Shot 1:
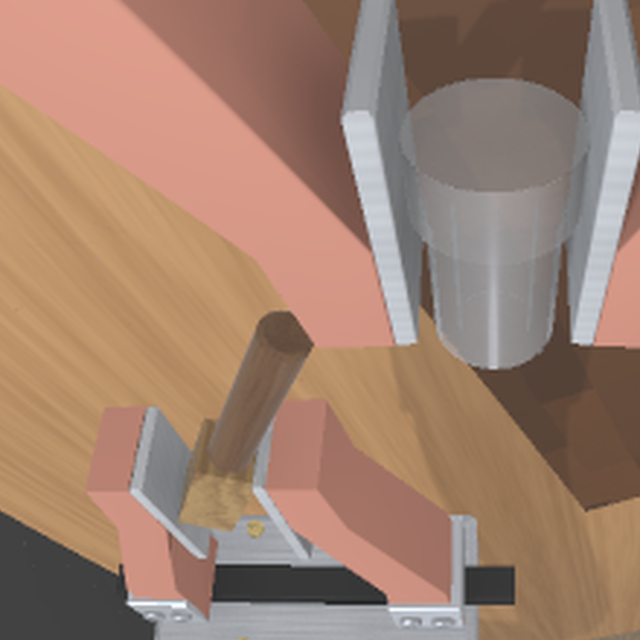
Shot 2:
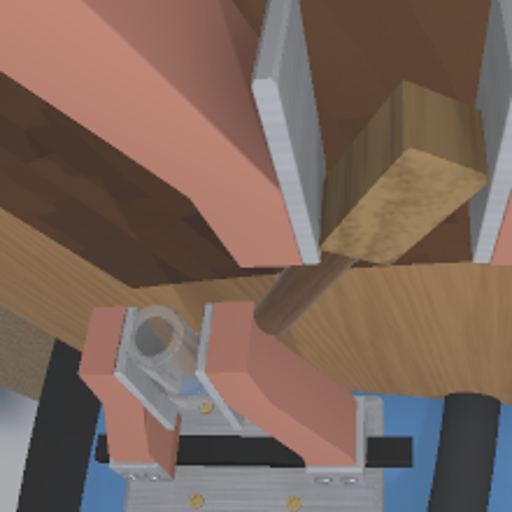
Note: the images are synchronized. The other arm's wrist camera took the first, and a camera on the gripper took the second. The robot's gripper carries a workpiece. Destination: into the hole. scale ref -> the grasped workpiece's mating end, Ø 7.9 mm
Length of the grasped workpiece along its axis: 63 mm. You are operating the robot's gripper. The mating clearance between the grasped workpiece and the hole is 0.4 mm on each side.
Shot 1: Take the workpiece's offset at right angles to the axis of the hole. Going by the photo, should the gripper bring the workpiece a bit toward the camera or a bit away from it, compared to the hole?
A bit toward the camera, 8 mm.
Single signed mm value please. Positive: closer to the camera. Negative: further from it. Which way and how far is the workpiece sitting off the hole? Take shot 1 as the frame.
-8
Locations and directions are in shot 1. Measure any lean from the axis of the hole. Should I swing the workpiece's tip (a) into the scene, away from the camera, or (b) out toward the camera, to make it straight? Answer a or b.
a
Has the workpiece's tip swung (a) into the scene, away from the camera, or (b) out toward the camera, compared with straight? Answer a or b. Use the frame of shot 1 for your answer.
b
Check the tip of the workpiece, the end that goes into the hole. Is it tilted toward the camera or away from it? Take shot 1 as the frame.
Toward the camera
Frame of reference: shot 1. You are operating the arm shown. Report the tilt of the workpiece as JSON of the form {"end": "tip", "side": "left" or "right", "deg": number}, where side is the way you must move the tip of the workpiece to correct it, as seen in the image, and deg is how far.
{"end": "tip", "side": "left", "deg": 28}
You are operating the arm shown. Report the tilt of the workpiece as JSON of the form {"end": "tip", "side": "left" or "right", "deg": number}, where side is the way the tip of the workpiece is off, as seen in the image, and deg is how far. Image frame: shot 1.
{"end": "tip", "side": "right", "deg": 28}
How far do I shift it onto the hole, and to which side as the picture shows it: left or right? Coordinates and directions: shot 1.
25 mm to the right
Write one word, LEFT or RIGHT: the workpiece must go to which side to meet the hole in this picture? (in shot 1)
RIGHT
